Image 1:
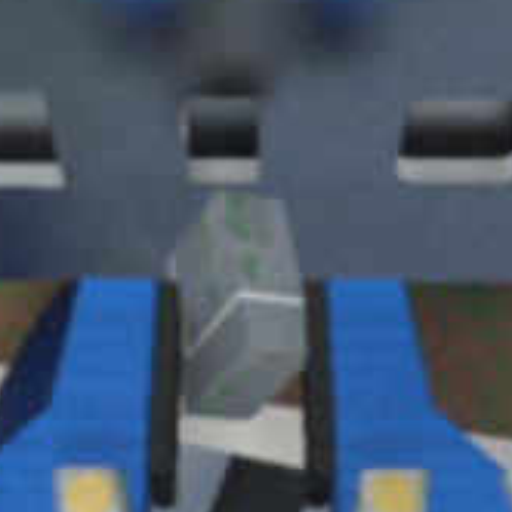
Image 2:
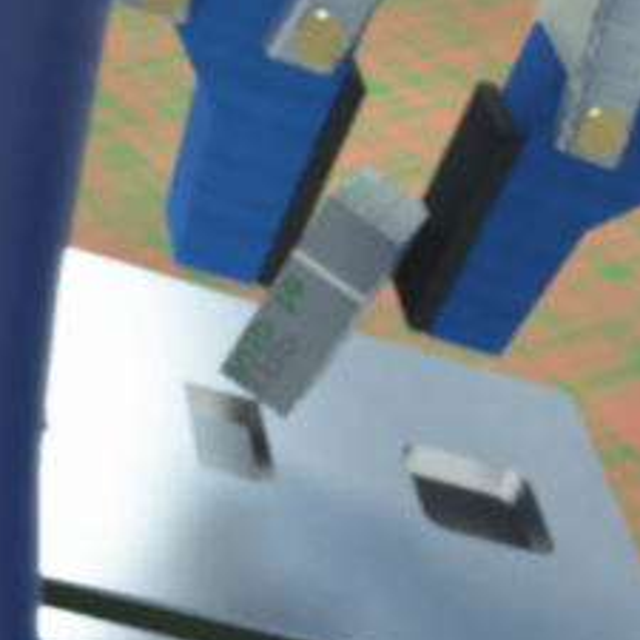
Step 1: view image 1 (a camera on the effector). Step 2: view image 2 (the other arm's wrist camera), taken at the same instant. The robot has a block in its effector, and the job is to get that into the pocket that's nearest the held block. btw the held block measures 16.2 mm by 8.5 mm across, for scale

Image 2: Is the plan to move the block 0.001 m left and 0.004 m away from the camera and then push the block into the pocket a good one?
Not yet. Tilt the block's back end 8° left and 5° toward the camera, pivoting on its leading end. Roll it 27° counterclockwise, as seen from its back end. Then make that move, and slide it straight in.
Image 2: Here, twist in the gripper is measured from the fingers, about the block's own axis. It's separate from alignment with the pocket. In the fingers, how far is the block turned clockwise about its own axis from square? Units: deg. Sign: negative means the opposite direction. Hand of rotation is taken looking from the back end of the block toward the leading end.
+27
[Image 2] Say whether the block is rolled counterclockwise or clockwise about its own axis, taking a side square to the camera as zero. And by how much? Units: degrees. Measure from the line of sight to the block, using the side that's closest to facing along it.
4° clockwise
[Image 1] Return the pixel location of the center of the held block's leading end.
(220, 232)
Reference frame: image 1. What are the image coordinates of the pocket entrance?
(222, 142)
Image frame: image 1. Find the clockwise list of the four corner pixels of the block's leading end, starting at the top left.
(219, 187), (281, 199), (222, 273), (163, 264)
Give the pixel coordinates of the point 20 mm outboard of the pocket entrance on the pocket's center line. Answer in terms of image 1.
(220, 277)
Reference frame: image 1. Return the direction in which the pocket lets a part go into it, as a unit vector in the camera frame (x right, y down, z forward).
[0.00, -0.83, 0.56]
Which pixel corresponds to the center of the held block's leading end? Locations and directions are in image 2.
(271, 374)
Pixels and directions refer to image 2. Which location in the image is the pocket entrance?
(229, 432)
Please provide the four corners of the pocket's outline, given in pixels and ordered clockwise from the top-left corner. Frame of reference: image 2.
(181, 379), (259, 400), (279, 487), (197, 466)
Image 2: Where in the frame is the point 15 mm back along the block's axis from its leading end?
(348, 256)
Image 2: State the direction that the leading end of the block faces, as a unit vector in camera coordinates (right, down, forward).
[-0.49, 0.68, 0.55]
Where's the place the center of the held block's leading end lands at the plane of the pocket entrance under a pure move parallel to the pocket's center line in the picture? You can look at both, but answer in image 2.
(233, 456)
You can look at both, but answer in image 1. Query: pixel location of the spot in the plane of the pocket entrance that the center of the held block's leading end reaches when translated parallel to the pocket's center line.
(222, 164)
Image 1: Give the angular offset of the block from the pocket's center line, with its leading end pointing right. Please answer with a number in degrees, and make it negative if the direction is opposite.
-10
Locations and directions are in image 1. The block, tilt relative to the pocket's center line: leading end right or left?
left
